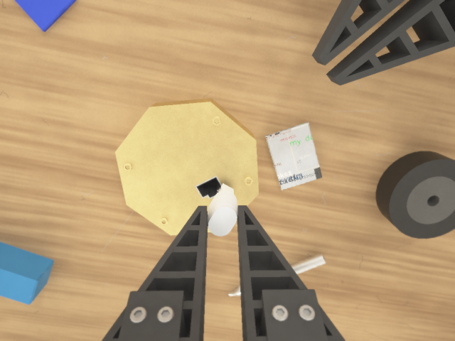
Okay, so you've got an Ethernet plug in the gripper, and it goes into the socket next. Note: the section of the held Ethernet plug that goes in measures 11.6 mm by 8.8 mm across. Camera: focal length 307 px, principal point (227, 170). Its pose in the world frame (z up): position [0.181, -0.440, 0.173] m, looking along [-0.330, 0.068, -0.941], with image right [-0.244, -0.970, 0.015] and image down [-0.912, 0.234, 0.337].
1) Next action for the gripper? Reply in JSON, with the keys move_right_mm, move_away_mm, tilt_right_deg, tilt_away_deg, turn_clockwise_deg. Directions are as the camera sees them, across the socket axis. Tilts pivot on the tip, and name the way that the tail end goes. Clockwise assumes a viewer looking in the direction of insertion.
{"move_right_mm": -7.6, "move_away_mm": -2.2, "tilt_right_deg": 1, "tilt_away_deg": 4, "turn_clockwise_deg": 33}

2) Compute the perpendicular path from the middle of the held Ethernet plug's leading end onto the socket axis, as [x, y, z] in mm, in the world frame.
[4.4, 6.6, 0.0]

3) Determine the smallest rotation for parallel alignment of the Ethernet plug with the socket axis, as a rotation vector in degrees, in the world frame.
[-1, -4, 0]

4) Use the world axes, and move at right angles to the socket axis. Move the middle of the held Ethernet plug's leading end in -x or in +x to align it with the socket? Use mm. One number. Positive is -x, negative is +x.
-4.4

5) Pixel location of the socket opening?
(209, 187)

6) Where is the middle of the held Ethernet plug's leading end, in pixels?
(222, 194)

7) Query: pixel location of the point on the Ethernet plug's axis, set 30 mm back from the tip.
(222, 217)

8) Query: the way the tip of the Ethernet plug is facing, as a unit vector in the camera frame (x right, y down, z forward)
[-0.01, -0.26, 0.96]

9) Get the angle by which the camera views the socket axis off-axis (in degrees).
23°

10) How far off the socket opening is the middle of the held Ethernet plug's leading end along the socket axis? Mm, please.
4.5 mm

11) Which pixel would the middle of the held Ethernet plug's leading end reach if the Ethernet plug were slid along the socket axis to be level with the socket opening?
(222, 191)

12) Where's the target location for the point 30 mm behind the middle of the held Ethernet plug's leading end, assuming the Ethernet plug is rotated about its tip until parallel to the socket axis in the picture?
(222, 222)
